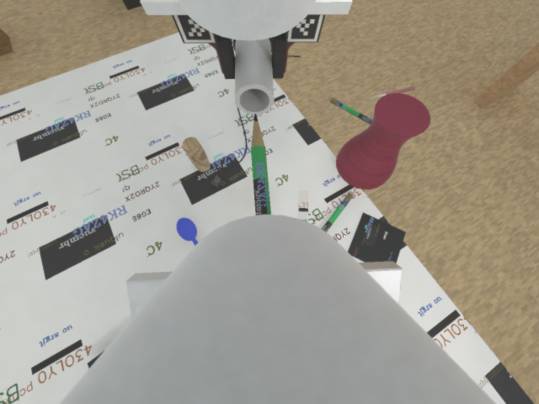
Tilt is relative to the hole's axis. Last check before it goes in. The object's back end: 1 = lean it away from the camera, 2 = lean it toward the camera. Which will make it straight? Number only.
2
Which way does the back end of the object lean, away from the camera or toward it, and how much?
Away from the camera, 9.4 degrees.
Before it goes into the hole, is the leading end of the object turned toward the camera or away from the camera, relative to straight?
toward
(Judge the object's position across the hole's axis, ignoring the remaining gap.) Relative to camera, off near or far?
Far
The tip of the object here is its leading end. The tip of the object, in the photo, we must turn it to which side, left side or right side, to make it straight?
right
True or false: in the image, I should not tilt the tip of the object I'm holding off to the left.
True
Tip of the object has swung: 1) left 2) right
1
